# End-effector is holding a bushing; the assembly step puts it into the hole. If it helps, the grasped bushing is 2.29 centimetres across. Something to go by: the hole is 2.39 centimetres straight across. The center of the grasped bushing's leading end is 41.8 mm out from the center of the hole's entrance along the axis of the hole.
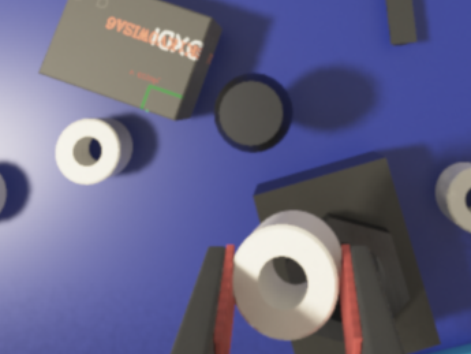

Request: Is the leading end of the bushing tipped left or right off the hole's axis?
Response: Right
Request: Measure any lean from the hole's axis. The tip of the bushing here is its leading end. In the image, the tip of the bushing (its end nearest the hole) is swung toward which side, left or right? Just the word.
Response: right
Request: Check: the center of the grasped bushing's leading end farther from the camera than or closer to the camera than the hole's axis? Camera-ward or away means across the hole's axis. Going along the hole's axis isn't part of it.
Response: Closer
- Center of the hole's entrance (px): (347, 282)
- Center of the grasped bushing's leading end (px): (294, 260)
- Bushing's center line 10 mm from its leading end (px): (287, 274)
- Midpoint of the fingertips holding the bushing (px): (288, 267)
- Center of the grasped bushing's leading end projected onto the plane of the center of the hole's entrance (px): (293, 222)
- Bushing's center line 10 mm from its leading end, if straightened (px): (295, 274)
